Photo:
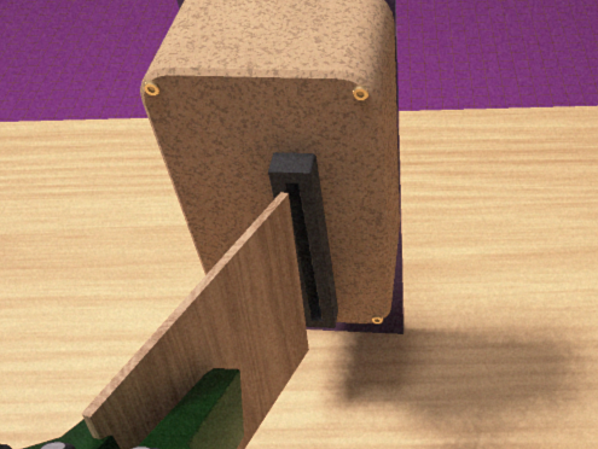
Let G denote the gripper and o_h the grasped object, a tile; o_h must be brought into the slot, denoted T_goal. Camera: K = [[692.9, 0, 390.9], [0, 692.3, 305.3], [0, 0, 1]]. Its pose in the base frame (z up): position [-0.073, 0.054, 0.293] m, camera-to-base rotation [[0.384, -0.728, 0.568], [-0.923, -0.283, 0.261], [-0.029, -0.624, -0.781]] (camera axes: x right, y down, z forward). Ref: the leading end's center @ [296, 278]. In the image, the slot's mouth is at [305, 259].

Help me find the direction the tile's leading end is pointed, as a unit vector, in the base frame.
[0.99, 0.04, -0.16]
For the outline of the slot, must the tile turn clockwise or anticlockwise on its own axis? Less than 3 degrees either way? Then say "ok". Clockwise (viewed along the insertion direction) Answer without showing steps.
ok
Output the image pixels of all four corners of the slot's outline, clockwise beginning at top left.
[285, 183], [298, 183], [322, 321], [311, 320]
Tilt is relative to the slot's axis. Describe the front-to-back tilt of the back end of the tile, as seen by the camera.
Leaning toward the camera
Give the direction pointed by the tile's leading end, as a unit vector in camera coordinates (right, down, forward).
[0.35, -0.63, 0.70]
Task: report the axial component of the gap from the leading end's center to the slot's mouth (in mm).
8 mm
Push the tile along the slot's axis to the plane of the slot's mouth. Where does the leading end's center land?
[300, 260]
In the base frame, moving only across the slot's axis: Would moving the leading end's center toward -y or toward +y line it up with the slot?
-y
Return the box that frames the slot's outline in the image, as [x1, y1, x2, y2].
[285, 183, 322, 321]
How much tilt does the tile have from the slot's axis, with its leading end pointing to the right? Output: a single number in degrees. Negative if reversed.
+18
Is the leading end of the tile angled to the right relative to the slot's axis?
yes
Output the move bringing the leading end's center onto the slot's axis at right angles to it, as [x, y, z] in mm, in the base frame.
[0.6, -1.9, 0.7]
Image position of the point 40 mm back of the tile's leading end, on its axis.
[236, 358]
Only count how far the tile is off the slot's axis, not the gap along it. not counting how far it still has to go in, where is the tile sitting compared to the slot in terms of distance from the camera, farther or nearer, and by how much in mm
farther, 1 mm
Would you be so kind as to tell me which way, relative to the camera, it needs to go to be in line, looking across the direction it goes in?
Toward the camera
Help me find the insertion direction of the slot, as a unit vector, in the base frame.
[0.95, 0.31, 0.00]
